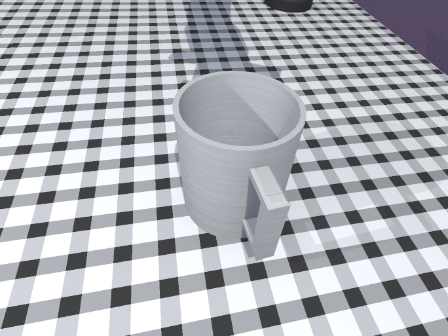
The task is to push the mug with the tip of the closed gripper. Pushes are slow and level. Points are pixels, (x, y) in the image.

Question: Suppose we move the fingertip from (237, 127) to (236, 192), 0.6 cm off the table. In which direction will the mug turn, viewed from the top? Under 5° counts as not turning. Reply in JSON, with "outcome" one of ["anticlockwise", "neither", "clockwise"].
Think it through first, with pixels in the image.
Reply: In the image, it goes mostly down.
The center of mass is at (237, 170). Projected to the push's height, it's at (235, 197).
The push's line passes through the center of mass.
Pushing down, through the center of mass, slides it with almost no turn.
Answer: {"outcome": "neither"}
